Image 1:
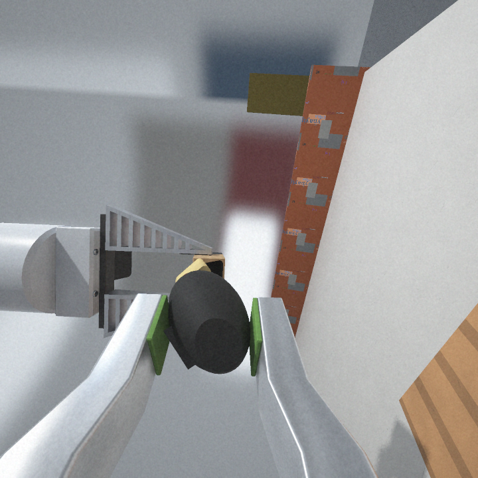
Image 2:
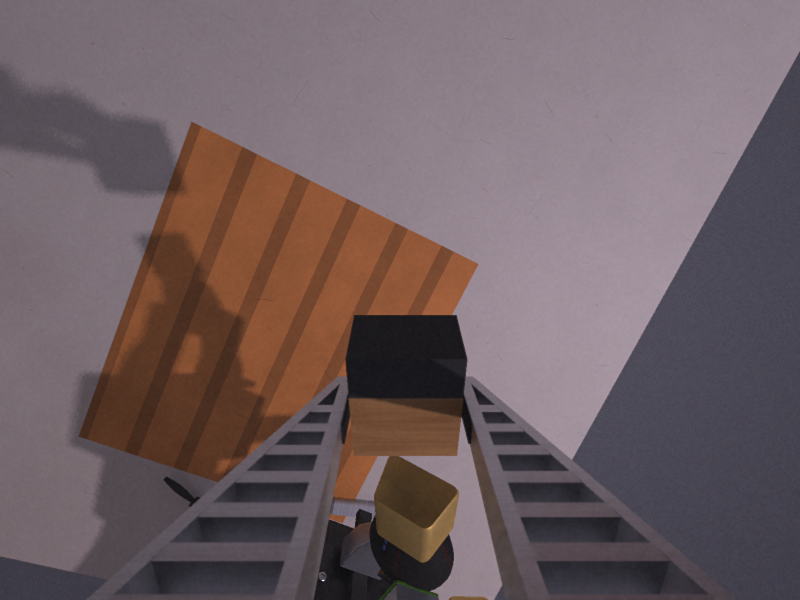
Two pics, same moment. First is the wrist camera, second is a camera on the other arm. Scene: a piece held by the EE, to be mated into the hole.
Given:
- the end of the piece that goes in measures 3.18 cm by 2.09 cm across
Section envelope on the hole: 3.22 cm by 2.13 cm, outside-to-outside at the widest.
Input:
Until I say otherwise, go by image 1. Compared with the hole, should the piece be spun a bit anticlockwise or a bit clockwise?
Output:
clockwise

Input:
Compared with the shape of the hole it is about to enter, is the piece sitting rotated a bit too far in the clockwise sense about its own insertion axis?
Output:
No

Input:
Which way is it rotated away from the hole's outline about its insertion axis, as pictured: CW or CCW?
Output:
CCW

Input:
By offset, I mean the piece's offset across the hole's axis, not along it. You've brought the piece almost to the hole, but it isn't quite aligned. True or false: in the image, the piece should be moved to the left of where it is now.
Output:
False

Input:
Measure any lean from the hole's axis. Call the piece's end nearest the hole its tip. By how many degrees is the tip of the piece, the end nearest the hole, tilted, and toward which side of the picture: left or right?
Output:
7° to the left

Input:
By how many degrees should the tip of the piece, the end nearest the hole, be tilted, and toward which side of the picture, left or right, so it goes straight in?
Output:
7° to the right

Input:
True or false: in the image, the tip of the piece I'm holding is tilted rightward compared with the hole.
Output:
False

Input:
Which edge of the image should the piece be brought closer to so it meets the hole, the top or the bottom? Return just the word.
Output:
bottom

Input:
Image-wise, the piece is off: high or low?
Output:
High

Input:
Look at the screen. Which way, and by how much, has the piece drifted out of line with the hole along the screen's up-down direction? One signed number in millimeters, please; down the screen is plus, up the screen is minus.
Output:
-3.3 mm
